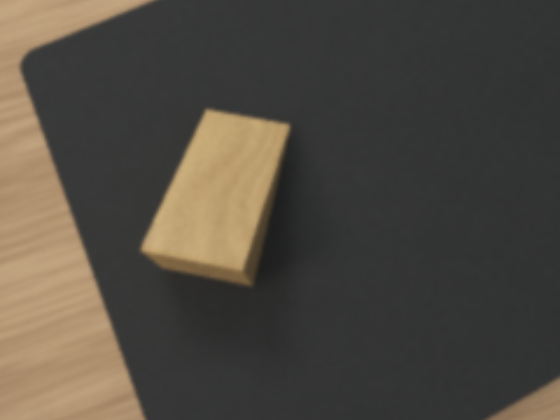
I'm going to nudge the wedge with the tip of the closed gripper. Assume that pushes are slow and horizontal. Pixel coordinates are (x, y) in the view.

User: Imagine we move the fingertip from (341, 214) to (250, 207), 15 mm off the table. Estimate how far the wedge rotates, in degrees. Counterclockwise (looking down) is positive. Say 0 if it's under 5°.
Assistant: 0
